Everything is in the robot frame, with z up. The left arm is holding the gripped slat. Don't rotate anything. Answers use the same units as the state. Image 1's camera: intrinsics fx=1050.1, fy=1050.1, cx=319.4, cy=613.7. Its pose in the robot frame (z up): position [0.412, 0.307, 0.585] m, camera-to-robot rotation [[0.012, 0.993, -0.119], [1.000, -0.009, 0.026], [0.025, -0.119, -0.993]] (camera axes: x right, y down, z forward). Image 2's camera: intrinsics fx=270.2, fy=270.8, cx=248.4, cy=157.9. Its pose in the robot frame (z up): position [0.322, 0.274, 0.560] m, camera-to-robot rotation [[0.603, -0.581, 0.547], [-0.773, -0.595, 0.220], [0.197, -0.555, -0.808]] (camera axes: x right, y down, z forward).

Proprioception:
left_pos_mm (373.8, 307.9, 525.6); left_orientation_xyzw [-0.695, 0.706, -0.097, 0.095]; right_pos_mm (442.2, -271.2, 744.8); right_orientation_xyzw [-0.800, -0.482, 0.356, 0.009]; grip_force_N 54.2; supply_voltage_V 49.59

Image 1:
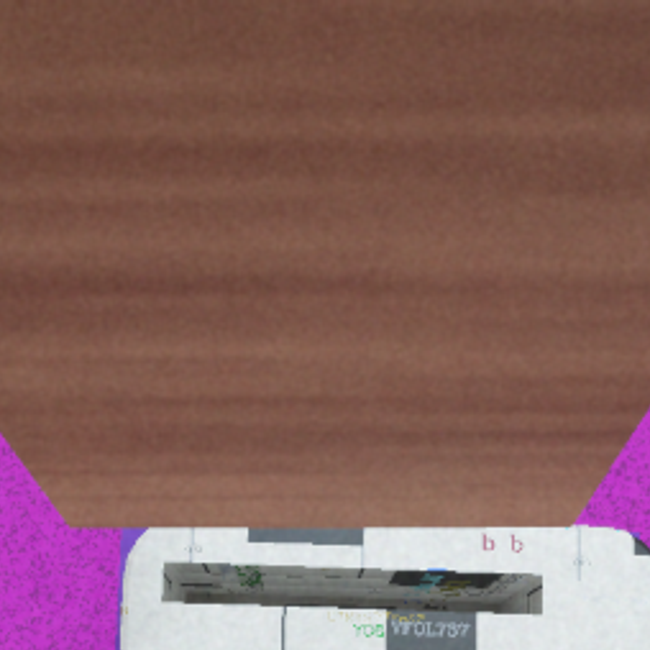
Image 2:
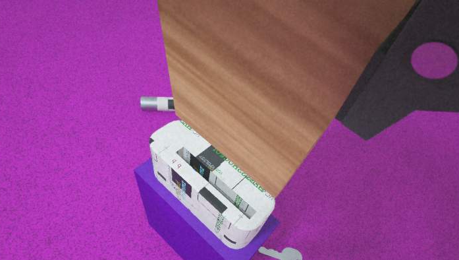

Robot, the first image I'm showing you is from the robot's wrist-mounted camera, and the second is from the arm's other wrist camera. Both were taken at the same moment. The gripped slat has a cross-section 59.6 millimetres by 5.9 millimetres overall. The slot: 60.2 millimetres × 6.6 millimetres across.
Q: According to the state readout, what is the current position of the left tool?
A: (373.8, 307.9, 525.6)

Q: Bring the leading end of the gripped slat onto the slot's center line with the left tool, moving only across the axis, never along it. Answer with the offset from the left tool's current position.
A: (4.2, 6.2, 0.0)
